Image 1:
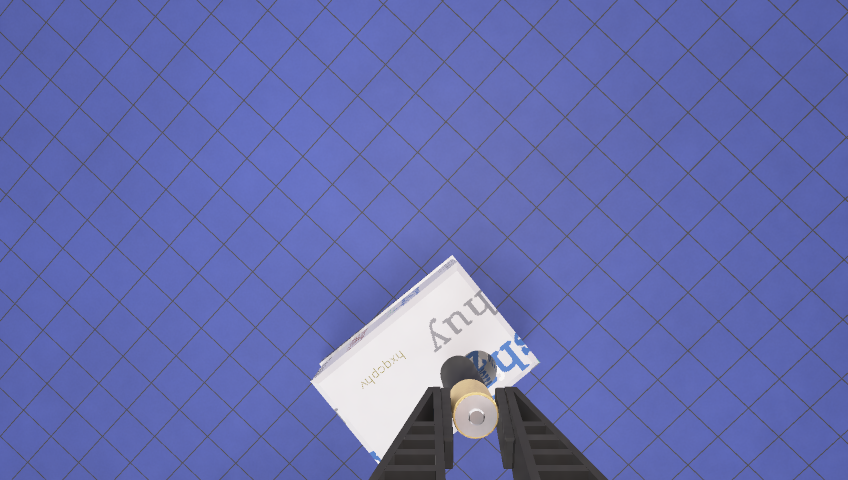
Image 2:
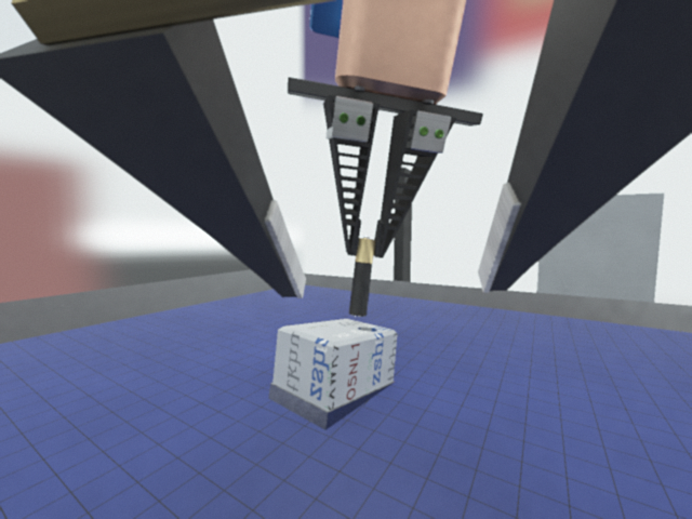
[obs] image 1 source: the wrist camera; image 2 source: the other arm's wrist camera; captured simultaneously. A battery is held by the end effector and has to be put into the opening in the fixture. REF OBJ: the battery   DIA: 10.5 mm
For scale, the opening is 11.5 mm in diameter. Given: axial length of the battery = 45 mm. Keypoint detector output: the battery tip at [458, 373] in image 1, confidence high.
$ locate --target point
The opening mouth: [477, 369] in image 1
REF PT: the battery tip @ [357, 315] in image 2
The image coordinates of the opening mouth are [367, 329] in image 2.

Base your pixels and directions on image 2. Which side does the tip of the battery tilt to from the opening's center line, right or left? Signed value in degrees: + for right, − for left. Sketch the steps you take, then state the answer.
Tip at [357, 315]
30 mm back along its center line: [363, 263]
If it were straight, that would be at [362, 262]
The difference has a component of 1.3 px right
At about 1.74 px/mm, that's 1.3 / 1.74 = 0.7 mm
Its rear end leans asin(0.7 / 30) = 1° that way, so its tip points left
=> -1
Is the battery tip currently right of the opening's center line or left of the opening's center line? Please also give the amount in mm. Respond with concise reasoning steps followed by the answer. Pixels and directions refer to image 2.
Tip at [357, 315], opening at [367, 329]
Gap along the axis ≈ 7.7 mm
Pushed straight in, it lands at [356, 328]
Its miss has a component of 11.0 px left
Scale that way ≈ 1.74 px/mm
Offset = 11.0 / 1.74 = 6.3 mm
=> left, 6.3 mm
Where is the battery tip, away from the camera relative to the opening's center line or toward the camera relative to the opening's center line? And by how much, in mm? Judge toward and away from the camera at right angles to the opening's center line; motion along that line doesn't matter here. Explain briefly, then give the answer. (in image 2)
Image 2: tip at [357, 315], opening at [367, 329]
Image 1: tip at [458, 373], opening at [477, 369]
Let g be the gap along the axis, d the offset away from image 2's camera, and s the offset to the right in image 2
s ≈ -6.3 mm
In image 2 it looks 7.3 mm out along the axis: 0.98 g + 0.19 d = 7.3
In image 1 it looks -1.6 mm out along the axis: 0.21 g - 0.72 d + 0.66 s = -1.6
Solving: g = 7.7 mm, d = -1.3 mm
=> toward, 1.3 mm
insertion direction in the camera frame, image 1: [-0.02, 0.00, 1.00]
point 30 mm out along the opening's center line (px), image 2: [372, 277]
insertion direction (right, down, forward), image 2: [-0.09, 1.00, -0.02]
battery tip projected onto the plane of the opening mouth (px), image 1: [456, 368]
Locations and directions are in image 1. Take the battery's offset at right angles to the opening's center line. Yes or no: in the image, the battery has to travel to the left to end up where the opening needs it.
No
